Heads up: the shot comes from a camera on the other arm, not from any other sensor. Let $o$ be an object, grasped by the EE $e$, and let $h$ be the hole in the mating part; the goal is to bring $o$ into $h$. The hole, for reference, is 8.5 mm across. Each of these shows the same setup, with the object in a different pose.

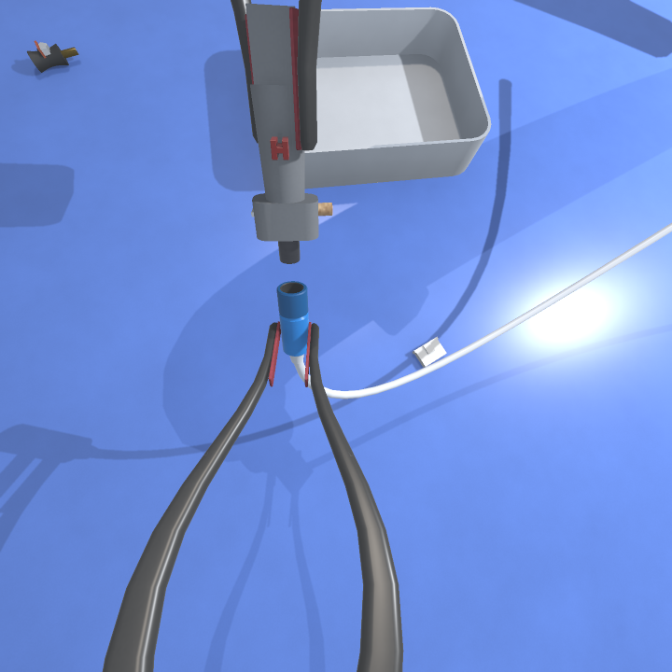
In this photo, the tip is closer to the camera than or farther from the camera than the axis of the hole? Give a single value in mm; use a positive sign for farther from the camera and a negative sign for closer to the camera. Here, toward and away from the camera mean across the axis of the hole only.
0

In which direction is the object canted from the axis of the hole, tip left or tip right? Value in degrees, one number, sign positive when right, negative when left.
0
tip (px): (290, 259)
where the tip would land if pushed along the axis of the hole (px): (292, 287)
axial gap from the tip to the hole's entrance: 11 mm

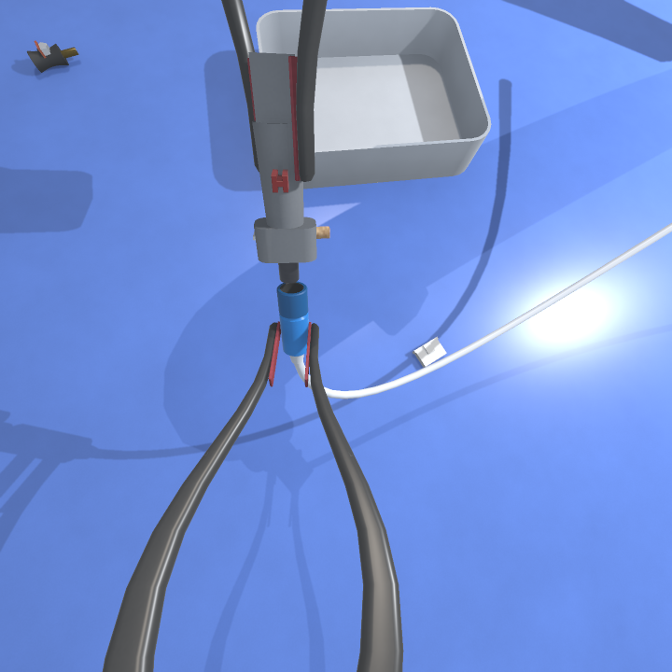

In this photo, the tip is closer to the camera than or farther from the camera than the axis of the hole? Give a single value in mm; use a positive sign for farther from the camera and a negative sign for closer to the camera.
1

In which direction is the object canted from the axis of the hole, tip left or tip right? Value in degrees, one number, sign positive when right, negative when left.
0
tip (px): (289, 279)
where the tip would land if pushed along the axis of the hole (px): (290, 285)
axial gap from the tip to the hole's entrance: 3 mm

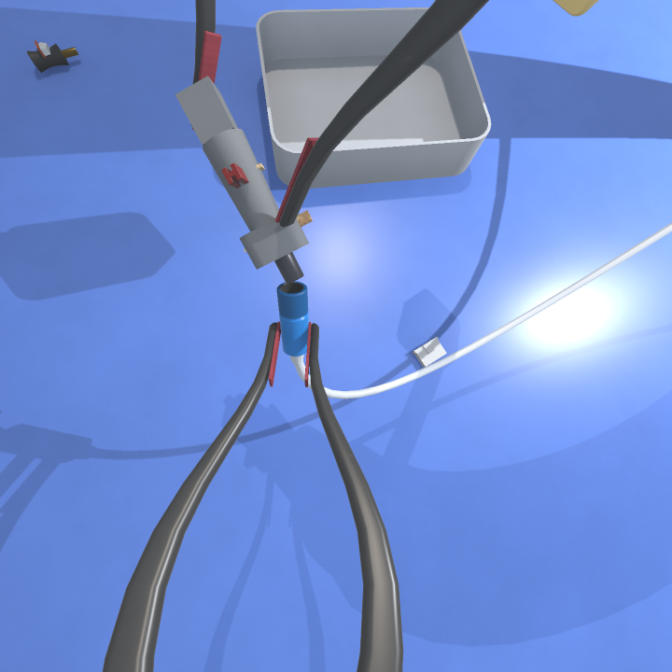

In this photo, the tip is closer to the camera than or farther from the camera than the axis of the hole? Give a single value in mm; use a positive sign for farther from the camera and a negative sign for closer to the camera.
-2

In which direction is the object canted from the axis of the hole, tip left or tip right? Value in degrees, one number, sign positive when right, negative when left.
24
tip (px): (295, 279)
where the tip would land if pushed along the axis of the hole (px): (296, 289)
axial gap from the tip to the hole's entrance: 4 mm

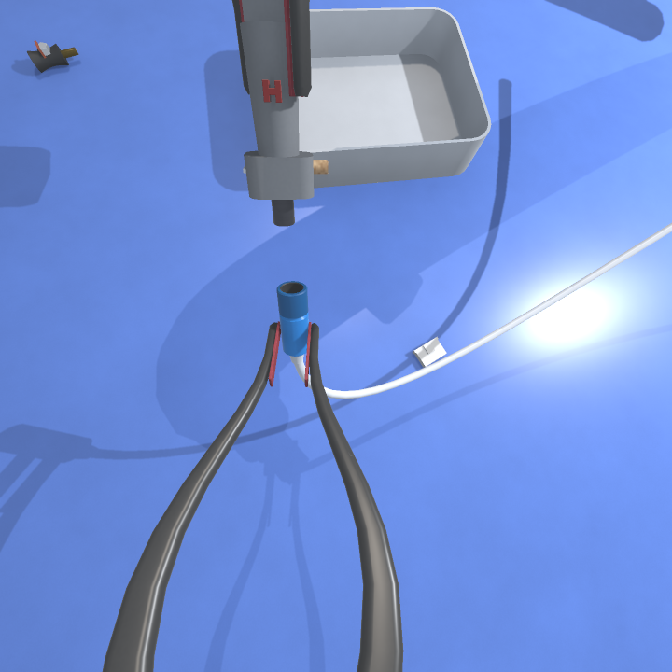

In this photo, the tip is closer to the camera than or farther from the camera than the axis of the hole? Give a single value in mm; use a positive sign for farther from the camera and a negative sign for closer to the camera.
4

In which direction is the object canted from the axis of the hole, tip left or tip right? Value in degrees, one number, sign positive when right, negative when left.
0
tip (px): (284, 223)
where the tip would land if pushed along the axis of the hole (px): (288, 283)
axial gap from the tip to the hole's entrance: 24 mm

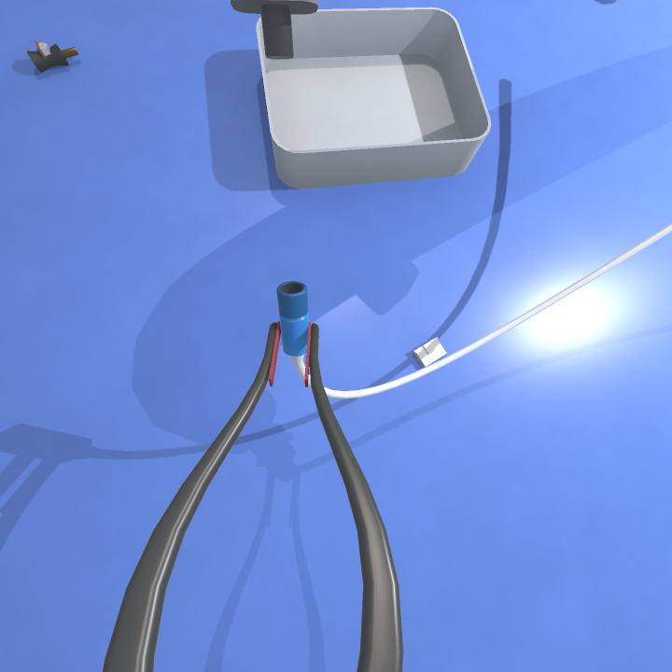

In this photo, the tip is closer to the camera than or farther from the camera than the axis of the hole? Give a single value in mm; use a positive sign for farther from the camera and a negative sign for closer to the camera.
1

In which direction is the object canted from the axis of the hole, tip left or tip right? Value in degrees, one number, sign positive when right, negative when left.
2
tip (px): (279, 57)
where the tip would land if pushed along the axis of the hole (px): (294, 285)
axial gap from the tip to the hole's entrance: 68 mm

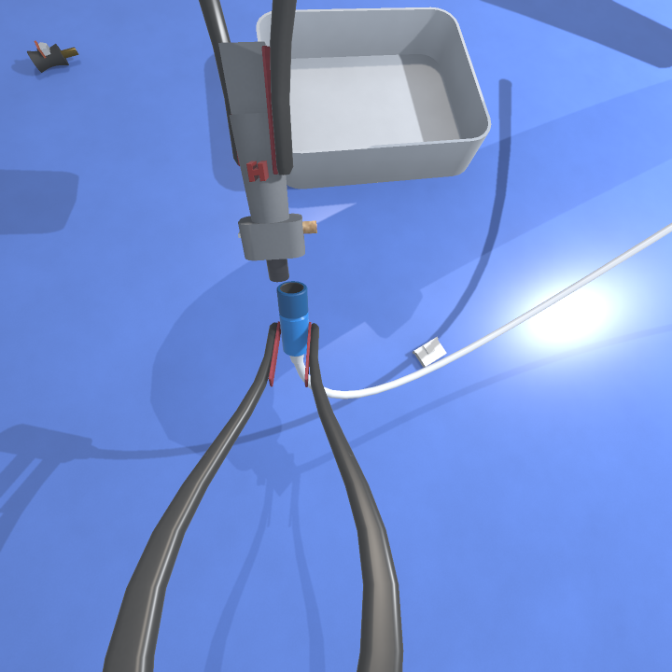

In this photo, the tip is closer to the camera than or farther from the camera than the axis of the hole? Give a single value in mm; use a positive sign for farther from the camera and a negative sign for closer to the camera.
-1

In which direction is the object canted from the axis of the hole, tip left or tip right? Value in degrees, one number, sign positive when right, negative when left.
3
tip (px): (279, 278)
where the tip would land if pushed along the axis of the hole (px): (280, 289)
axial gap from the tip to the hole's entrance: 5 mm
